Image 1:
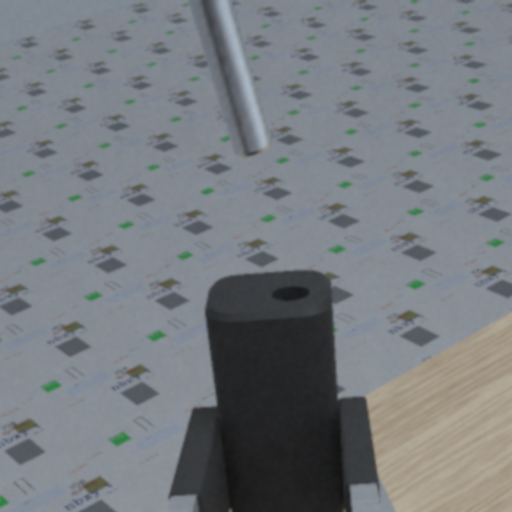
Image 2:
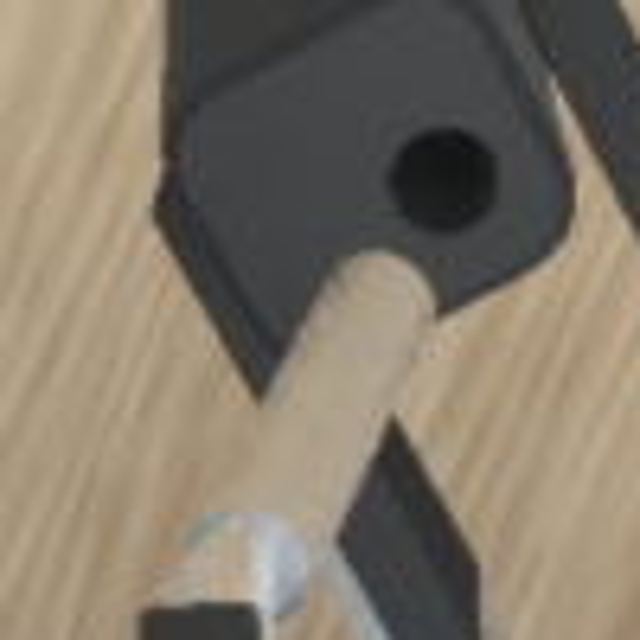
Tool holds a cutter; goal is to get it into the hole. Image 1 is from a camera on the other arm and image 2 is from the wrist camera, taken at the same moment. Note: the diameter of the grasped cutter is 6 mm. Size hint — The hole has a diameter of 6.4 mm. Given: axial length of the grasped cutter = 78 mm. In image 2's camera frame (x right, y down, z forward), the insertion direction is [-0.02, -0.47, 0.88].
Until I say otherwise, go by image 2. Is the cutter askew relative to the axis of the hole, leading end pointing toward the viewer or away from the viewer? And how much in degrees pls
0°

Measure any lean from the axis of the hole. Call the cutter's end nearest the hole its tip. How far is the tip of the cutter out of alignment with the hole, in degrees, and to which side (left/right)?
13 degrees, right

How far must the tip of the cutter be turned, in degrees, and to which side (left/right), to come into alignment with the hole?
13 degrees, left

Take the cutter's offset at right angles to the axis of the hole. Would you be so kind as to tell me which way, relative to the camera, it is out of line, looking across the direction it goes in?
Toward the camera

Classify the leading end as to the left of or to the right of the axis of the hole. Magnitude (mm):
left, 4.5 mm

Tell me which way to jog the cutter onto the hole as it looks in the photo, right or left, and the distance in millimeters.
Right, 4.5 millimeters
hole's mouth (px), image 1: (290, 293)
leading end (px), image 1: (254, 152)
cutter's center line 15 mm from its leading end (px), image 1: (224, 48)
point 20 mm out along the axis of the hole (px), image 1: (280, 168)
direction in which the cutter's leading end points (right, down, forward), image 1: [0.28, 0.83, 0.47]
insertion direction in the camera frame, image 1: [0.08, 0.83, 0.56]
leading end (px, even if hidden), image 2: (379, 303)
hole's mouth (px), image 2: (444, 181)
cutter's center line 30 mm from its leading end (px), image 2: (267, 529)
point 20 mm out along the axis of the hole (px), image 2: (464, 295)
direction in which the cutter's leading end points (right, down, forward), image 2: [0.20, -0.49, 0.85]
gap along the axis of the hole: 22.0 mm
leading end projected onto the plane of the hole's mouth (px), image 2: (364, 176)
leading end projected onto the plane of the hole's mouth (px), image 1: (267, 289)
